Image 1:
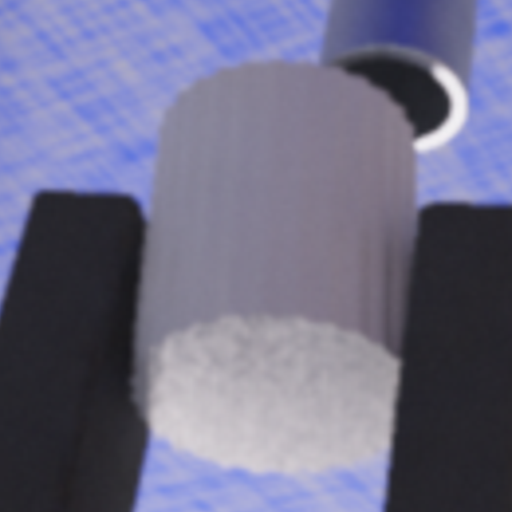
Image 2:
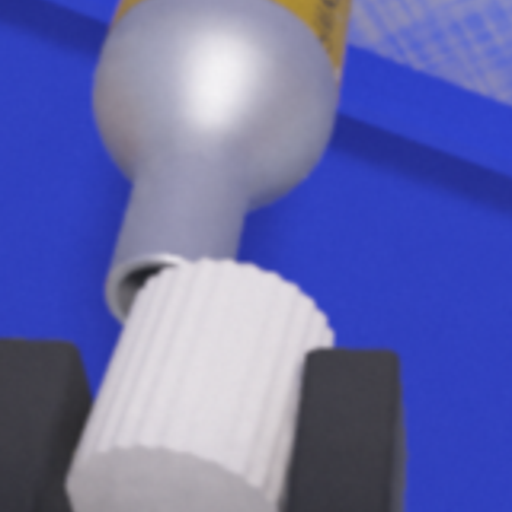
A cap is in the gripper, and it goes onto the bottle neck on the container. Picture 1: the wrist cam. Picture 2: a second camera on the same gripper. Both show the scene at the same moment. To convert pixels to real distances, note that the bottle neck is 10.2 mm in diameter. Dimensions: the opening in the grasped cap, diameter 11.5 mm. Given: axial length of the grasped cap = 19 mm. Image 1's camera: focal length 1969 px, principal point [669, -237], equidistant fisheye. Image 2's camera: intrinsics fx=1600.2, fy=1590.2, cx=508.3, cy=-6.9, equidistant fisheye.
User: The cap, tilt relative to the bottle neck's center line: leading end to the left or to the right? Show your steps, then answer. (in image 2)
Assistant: Leading end at [233, 337]
10 mm back along its center line: [204, 427]
If it were straight, that would be at [216, 429]
The difference has a component of 12.0 px to the left
At about 13.18 px/mm, that's 12.0 / 13.18 = 0.9 mm
Its tail end leans asin(0.9 / 10) = 5° that way, so its leading end points to the right
Final answer: right
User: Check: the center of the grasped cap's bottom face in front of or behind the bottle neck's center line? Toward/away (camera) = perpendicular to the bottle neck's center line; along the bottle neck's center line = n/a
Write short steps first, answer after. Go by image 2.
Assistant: Image 2: leading end at [233, 337], bottle neck at [164, 302]
Image 1: leading end at [287, 147], bottle neck at [390, 101]
Let g be the gap along the axis, d the offset away from image 2's camera, and s the offset to the right in image 2
s ≈ 6.1 mm
In image 2 it looks 1.4 mm out along the axis: 0.71 g + 0.7 d - 0.02 s = 1.4
In image 1 it looks 3.9 mm out along the axis: 0.74 g - 0.67 d - 0.06 s = 3.9
Solving: g = 4.0 mm, d = -1.9 mm
Final answer: in front
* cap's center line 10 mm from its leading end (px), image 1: [280, 271]
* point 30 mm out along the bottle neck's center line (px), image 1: [340, 496]
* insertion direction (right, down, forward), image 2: [0.00, -0.54, 0.84]
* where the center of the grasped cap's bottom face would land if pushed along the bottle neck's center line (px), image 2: [239, 302]
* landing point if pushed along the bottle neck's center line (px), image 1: [295, 101]
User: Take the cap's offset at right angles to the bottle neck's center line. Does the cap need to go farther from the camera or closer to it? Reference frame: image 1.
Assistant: Closer to the camera, by 1.5 mm.
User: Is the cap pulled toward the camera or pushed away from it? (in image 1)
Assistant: pushed
